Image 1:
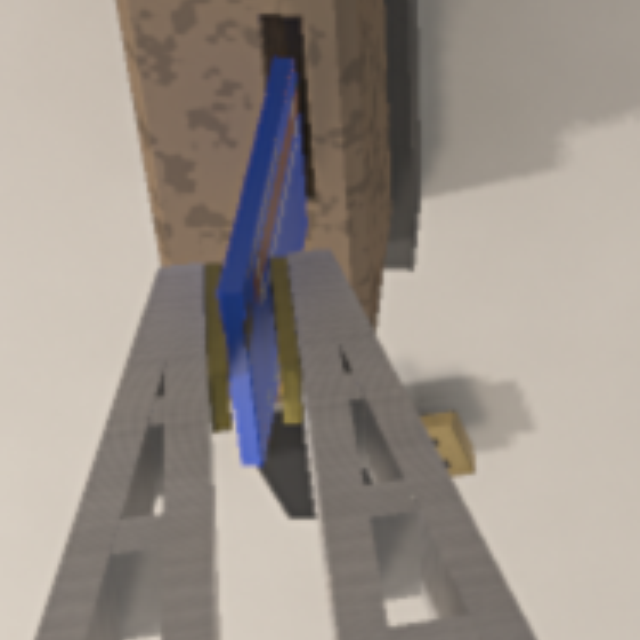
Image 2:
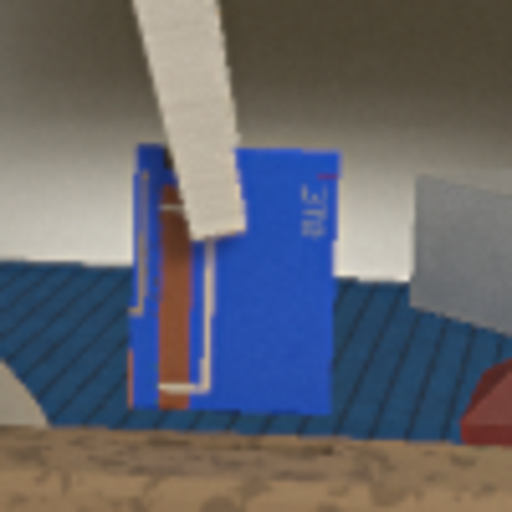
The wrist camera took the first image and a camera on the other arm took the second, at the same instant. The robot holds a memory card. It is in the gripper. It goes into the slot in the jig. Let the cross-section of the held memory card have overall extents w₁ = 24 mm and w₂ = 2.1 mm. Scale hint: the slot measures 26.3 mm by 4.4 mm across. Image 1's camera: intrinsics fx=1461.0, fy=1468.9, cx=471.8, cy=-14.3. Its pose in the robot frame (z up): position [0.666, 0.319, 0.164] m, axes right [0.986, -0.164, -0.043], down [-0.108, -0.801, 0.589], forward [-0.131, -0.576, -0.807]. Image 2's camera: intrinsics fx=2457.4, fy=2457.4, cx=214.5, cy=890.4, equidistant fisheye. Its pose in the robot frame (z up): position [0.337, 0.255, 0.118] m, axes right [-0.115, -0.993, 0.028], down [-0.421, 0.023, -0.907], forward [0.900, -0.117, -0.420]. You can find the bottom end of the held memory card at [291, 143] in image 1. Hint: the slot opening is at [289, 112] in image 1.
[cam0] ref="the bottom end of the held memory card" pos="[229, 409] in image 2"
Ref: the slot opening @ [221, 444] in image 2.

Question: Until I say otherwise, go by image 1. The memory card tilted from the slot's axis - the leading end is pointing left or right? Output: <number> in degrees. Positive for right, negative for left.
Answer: 0
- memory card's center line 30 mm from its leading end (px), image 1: [244, 367]
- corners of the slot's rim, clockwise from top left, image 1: [259, 15], [301, 17], [315, 200], [277, 198]
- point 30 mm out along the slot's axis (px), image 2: [229, 200]
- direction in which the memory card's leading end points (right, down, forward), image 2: [-0.03, 0.91, 0.42]
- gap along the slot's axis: 4.2 mm
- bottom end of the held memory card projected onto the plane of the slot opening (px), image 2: [228, 443]
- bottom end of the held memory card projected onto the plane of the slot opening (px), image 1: [297, 118]
